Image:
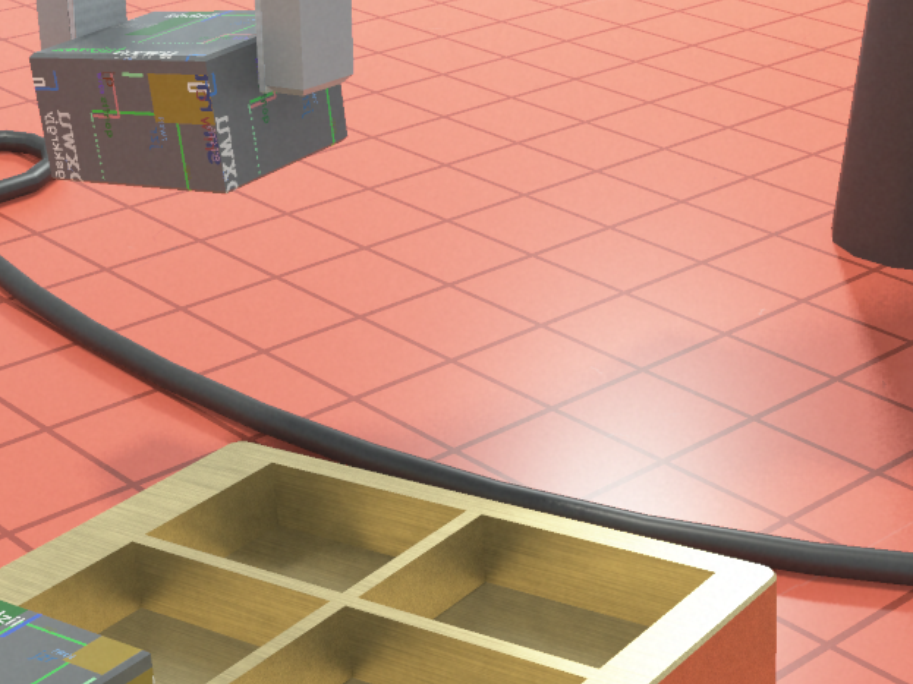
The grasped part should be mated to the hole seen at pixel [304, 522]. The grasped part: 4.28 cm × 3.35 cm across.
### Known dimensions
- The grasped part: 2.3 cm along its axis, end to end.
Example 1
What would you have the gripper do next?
Tilt the grasped part's tail end 3° to the right, pivoting on its leading end. Move the grasped part 12 mm to the right and 32 mm toward the viewer. Then guide it straight in.

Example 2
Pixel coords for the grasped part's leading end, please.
(199, 160)

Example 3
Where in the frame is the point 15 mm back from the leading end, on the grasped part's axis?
(185, 79)

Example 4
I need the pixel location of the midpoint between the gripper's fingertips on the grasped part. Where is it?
(191, 73)

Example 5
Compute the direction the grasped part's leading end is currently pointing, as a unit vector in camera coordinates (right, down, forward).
[0.15, 0.91, 0.38]

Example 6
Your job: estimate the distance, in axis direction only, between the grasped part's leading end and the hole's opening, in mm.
59

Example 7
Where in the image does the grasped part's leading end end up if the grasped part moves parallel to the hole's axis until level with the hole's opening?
(233, 459)

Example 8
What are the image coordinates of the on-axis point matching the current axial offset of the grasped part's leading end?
(272, 199)

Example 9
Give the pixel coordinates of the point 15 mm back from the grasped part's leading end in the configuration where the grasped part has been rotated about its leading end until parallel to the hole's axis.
(189, 78)
